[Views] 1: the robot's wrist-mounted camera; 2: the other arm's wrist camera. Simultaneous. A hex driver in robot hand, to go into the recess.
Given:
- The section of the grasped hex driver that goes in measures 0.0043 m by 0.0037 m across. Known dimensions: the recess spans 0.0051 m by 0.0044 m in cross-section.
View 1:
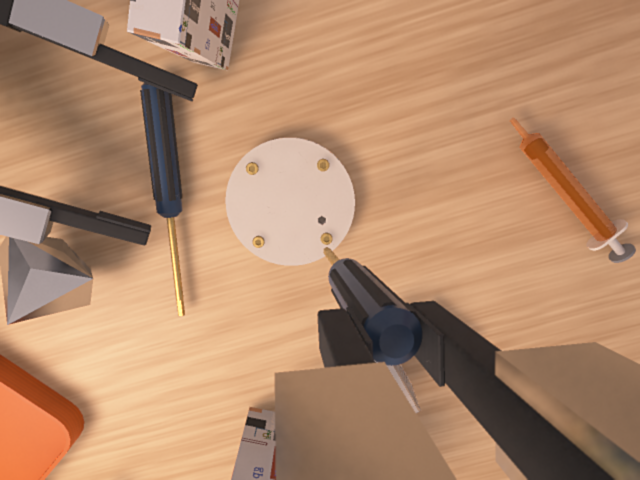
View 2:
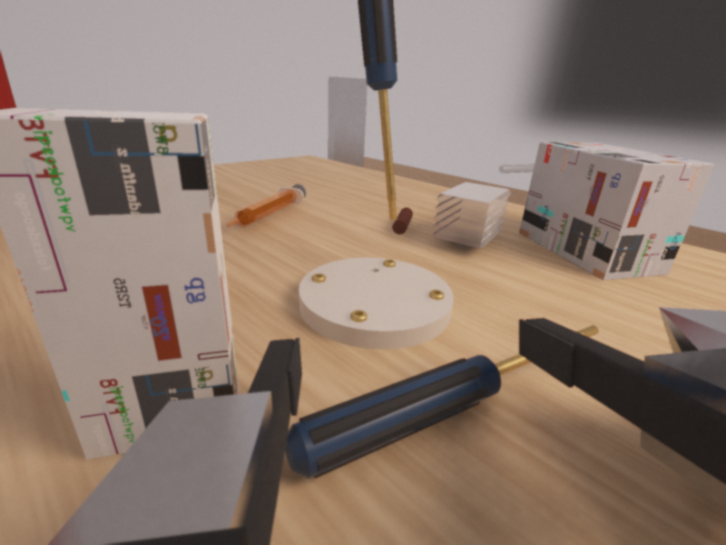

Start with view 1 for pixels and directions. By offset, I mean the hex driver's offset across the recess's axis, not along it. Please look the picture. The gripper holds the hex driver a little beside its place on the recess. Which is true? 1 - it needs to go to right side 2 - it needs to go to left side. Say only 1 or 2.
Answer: 2
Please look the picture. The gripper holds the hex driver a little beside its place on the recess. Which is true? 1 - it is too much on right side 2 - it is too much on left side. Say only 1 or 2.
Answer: 1
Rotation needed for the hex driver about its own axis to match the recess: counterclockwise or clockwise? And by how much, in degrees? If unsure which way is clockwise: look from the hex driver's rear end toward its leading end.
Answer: Hard to tell from this view: probably between 16° clockwise and 16° counterclockwise. A closer look or another angle would help.
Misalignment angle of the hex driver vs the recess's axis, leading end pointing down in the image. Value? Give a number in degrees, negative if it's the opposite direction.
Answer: +7
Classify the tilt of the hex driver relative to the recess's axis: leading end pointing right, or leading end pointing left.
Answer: Left
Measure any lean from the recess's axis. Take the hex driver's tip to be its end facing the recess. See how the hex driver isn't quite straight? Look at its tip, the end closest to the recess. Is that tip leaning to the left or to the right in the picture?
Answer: Left
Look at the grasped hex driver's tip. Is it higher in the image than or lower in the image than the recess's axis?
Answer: Lower
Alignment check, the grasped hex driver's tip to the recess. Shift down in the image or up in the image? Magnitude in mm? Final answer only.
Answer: 10.6 mm up
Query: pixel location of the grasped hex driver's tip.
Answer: [326, 250]
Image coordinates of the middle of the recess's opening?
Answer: [322, 220]
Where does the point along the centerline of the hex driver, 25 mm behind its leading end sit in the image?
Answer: [333, 259]
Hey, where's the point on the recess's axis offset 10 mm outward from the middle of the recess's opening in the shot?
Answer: [322, 224]
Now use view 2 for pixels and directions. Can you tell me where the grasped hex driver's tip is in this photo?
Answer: [393, 219]
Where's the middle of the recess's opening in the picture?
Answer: [374, 269]
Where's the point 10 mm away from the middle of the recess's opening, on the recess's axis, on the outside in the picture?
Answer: [375, 252]
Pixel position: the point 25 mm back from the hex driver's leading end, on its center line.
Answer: [389, 169]
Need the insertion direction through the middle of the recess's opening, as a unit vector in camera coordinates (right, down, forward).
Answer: [-0.05, 0.90, 0.43]
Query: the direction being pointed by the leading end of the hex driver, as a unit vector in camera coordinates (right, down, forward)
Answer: [0.11, 0.91, 0.39]
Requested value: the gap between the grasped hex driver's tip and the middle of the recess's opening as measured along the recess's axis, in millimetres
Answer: 25.5
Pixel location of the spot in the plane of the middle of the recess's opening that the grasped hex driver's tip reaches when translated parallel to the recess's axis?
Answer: [389, 264]
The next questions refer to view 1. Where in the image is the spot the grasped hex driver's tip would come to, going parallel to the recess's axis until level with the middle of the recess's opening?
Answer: [326, 238]
